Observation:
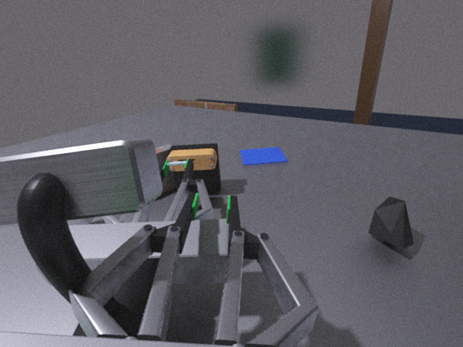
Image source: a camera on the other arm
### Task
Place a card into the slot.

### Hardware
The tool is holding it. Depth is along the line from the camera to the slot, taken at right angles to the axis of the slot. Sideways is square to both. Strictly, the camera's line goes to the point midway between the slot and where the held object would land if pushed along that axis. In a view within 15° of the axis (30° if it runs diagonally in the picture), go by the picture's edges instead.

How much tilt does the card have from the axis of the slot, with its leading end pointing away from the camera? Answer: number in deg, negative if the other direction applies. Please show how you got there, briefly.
Leading end at (182,162)
30 mm back along its center line: (176,163)
If it were straight, that would be at (177,171)
The difference has a component of 6.1 px toward the camera
At about 0.72 px/mm, that's 6.1 / 0.72 = 8.5 mm
Its back end leans asin(8.5 / 30) = 16° that way, so its leading end points away from the camera
Final answer: 16
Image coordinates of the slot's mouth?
(186,160)
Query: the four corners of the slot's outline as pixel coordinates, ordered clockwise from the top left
(177,159), (195,158), (195,160), (178,161)
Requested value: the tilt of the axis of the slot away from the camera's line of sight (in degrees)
26°
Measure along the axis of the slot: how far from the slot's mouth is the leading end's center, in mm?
Hard to tell at this size: roughly 0 to 20 mm. A closer look would settle it.
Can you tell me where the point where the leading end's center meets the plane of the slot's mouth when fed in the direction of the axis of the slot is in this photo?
(183,159)
